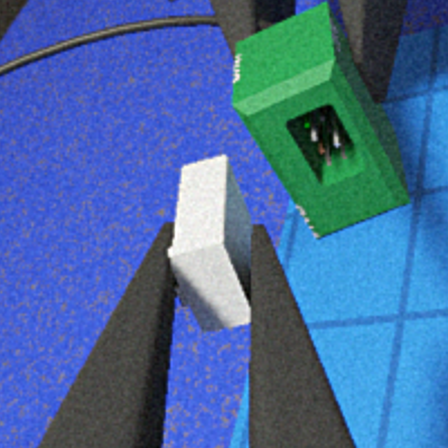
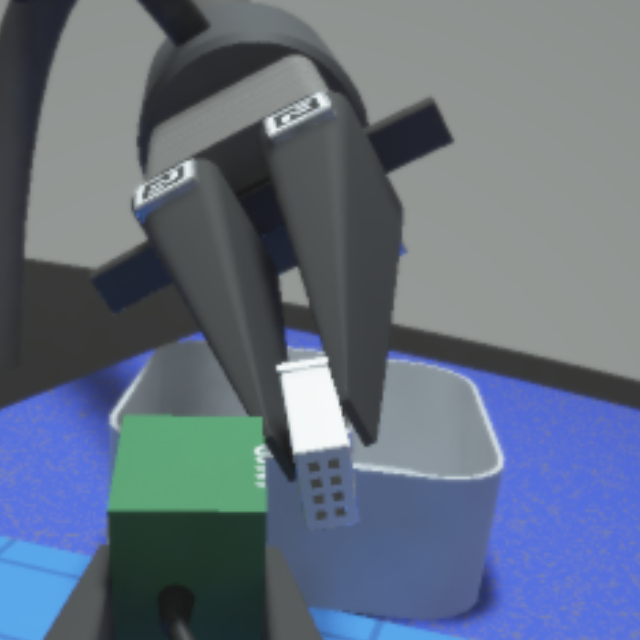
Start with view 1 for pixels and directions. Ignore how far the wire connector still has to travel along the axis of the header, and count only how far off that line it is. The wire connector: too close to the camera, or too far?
Too far
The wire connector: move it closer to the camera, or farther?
Closer
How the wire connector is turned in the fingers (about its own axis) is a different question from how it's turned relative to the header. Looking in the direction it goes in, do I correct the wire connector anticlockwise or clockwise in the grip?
clockwise
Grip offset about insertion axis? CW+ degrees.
-19°
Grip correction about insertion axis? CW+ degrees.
+19°
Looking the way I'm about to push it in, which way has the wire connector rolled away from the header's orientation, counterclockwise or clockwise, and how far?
Clockwise, 11°.
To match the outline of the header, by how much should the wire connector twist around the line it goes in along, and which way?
Anticlockwise, 11°.
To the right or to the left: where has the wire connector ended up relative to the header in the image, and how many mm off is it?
To the left, 19.2 mm
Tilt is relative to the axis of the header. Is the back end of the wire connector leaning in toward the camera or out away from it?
toward
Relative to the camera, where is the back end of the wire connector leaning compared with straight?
Toward the camera
